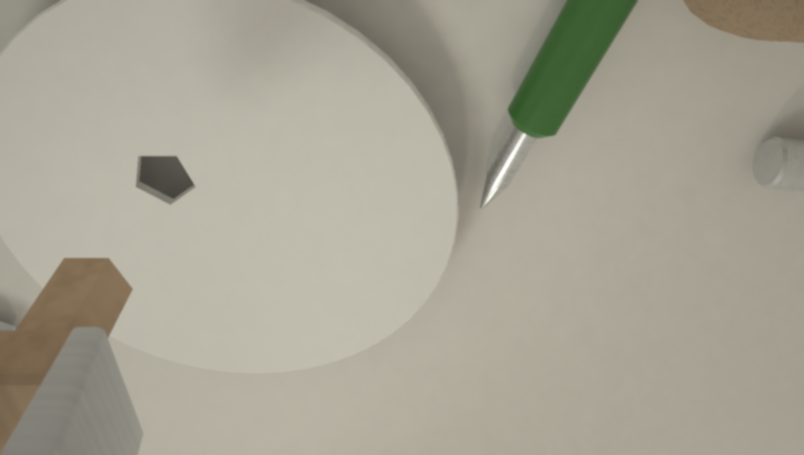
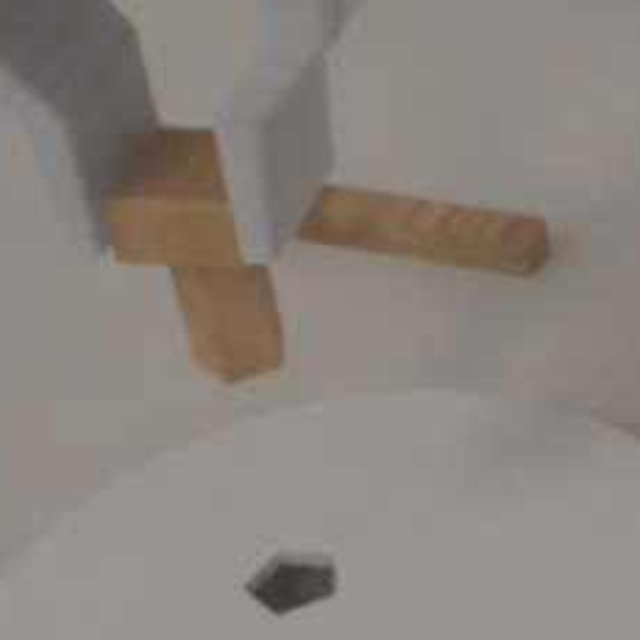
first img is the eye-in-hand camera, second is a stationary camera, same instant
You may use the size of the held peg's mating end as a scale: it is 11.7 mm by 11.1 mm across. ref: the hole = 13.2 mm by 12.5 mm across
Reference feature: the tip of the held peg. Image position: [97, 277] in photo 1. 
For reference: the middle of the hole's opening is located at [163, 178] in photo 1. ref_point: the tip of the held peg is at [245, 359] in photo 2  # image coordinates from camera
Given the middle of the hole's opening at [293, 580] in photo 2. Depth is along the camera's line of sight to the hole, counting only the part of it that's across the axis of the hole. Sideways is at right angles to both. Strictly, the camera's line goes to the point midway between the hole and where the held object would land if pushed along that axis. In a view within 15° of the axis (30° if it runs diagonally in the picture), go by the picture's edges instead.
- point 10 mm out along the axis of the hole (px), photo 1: [148, 204]
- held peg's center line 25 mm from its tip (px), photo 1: [26, 398]
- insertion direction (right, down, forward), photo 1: [0.00, -0.60, 0.80]
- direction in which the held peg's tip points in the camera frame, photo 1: [0.00, -0.60, 0.80]
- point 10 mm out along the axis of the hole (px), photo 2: [278, 523]
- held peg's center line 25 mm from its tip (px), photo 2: [201, 192]
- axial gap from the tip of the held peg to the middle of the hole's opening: 35 mm
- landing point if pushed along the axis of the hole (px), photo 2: [299, 568]
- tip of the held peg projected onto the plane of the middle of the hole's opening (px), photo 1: [160, 169]
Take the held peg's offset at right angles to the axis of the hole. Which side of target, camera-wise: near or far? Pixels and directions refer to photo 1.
Near.
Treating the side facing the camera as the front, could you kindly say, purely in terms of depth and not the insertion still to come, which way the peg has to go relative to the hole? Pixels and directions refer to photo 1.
Toward the back
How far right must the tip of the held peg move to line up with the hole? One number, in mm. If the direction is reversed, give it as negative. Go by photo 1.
1
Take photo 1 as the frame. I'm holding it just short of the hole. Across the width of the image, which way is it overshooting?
To the left.
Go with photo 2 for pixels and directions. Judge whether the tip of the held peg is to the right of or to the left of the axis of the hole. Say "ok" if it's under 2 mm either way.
ok
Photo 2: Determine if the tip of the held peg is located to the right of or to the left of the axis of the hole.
right
